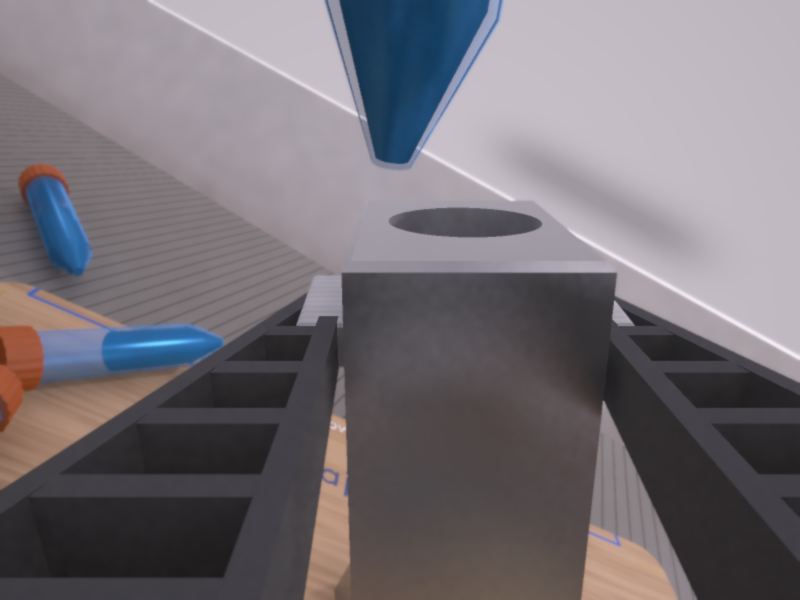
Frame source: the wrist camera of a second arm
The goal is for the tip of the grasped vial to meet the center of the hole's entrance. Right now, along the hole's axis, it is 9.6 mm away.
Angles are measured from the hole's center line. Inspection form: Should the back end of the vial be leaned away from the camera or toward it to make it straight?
The back end should be leaned 9° away from the camera.

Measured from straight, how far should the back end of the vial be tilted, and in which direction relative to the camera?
9°, away from the camera

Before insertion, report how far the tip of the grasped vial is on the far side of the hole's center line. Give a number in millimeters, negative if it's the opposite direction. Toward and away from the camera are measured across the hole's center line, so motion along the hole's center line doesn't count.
-7

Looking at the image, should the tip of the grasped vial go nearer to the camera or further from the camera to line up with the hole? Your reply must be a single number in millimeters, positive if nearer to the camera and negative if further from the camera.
-7
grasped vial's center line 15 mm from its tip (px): [405, 56]

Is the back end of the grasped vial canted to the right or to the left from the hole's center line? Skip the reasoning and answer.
right

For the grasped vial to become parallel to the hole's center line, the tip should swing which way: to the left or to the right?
right
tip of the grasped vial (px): [391, 164]
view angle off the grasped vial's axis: 75°
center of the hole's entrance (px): [464, 220]
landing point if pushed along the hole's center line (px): [391, 228]
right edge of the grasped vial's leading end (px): [411, 167]
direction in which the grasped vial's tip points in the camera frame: [-0.13, 0.88, 0.45]
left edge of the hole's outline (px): [388, 220]
